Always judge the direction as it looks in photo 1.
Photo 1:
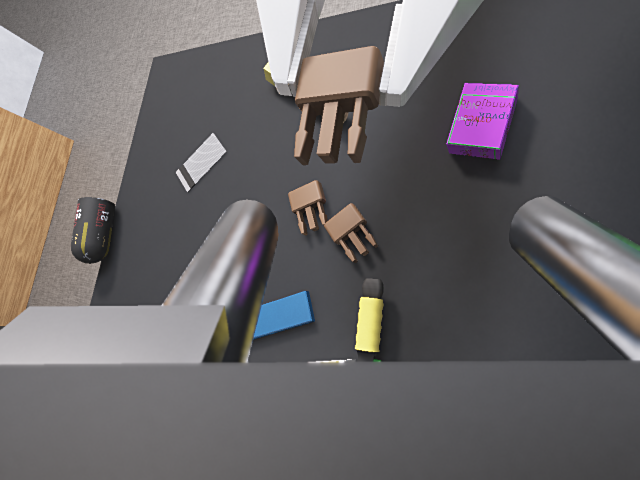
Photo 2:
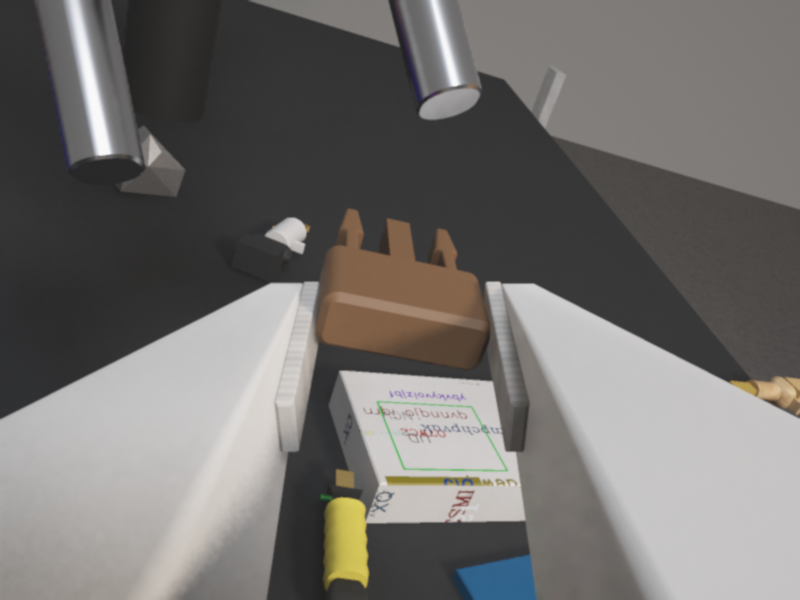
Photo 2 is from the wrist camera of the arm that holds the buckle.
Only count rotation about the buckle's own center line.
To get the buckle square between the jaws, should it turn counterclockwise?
No

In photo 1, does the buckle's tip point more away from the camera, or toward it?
Toward
